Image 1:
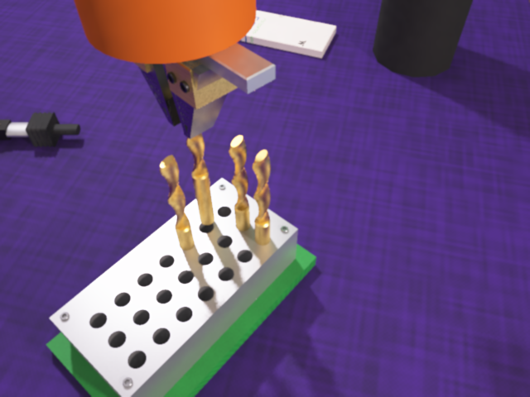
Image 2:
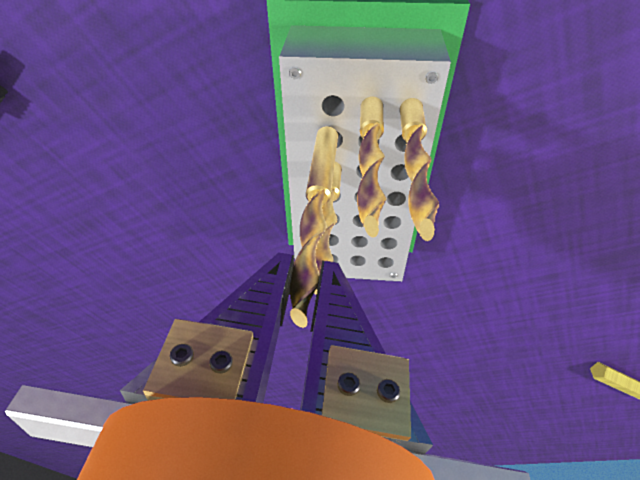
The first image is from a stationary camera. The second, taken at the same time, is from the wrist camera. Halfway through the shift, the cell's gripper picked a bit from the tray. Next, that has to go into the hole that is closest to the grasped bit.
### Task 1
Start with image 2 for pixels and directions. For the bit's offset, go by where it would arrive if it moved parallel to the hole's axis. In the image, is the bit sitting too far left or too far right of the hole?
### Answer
Left
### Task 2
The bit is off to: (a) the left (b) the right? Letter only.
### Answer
a
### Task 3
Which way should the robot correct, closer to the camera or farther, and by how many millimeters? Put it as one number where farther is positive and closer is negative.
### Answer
+3.1 mm
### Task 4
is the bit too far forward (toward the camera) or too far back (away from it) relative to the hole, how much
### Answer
too far forward, 3.1 mm
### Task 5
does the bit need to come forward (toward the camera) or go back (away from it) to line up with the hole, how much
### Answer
back, 3.1 mm
